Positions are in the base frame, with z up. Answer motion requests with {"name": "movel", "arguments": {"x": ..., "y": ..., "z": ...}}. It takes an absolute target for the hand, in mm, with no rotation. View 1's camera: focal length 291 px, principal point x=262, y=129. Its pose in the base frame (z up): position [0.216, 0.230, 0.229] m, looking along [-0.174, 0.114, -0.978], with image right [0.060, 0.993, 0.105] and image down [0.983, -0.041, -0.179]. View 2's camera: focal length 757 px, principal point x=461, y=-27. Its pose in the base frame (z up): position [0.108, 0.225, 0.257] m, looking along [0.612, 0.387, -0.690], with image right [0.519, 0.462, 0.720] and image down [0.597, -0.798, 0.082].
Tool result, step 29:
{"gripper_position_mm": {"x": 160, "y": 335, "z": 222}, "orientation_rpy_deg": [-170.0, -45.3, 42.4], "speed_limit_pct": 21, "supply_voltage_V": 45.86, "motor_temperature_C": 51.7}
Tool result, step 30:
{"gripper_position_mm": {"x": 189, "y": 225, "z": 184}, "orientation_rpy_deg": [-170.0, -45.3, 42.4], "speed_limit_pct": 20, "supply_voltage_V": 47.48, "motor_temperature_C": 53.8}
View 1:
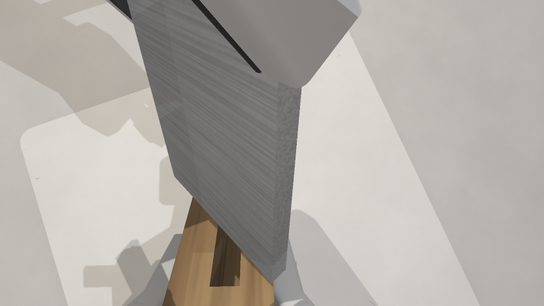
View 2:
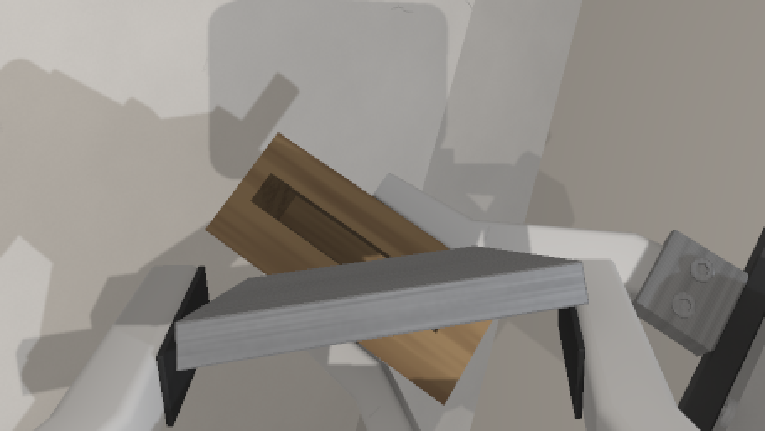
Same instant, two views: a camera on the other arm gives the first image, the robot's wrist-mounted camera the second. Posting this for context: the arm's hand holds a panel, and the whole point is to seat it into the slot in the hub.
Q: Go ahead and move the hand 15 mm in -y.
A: {"name": "movel", "arguments": {"x": 189, "y": 210, "z": 184}}
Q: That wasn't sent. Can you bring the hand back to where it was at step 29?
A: {"name": "movel", "arguments": {"x": 160, "y": 335, "z": 222}}
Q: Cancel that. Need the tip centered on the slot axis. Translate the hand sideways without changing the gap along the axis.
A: {"name": "movel", "arguments": {"x": 186, "y": 228, "z": 179}}
